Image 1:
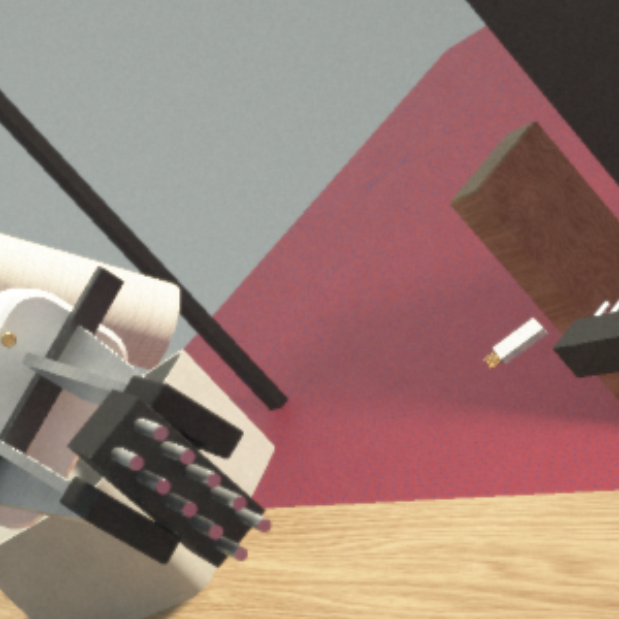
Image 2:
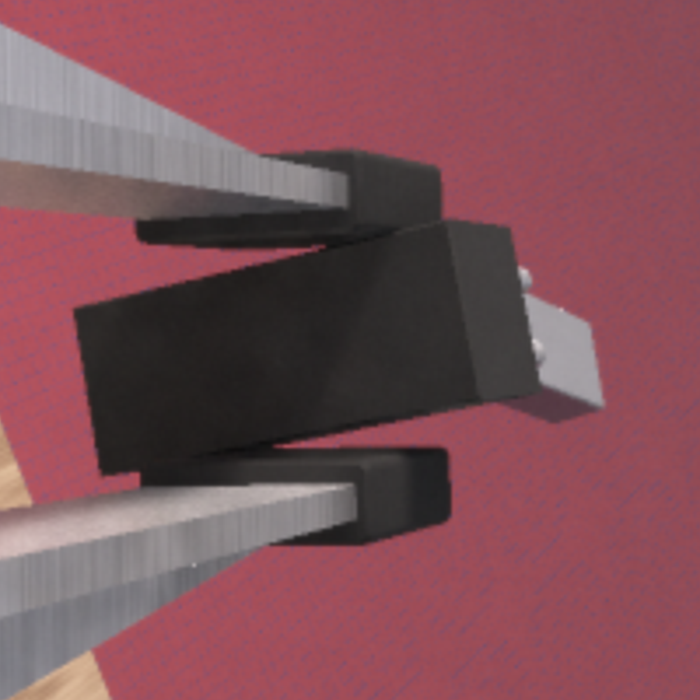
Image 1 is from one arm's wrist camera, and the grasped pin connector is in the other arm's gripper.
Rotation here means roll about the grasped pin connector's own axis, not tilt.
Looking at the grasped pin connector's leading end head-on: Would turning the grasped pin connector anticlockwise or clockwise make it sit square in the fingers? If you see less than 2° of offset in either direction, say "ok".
anticlockwise
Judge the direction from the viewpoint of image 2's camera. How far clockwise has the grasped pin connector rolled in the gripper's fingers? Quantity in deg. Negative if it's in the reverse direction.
-10
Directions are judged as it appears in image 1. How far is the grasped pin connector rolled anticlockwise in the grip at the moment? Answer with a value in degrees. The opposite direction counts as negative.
-10
